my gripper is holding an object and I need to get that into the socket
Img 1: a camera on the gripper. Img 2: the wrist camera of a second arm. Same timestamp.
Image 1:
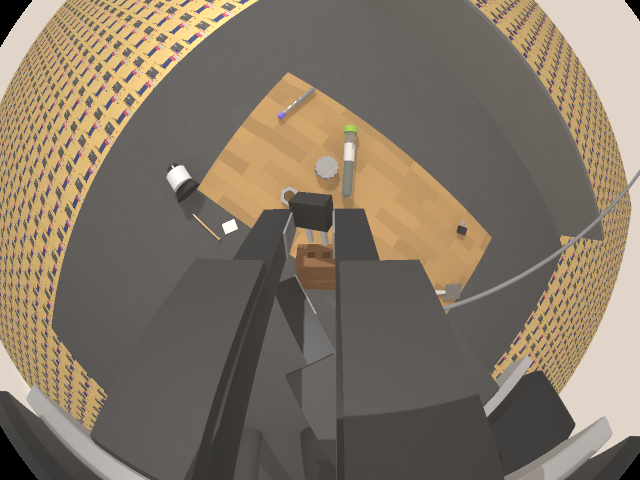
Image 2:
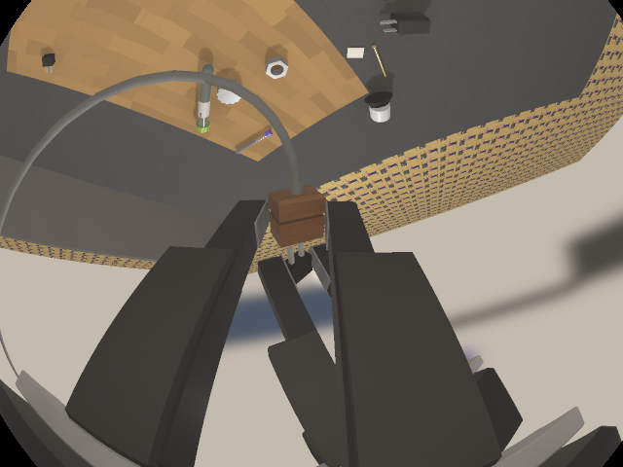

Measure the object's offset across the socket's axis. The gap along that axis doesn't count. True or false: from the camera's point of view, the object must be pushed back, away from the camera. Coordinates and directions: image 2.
False
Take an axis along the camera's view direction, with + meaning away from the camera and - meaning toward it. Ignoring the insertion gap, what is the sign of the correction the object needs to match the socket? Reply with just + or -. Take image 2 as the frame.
-
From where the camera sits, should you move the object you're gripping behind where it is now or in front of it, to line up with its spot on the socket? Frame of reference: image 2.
In front
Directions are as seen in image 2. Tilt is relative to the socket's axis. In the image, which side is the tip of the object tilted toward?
Left
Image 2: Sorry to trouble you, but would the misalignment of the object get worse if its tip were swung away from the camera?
No
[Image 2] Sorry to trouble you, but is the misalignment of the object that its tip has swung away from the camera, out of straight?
No
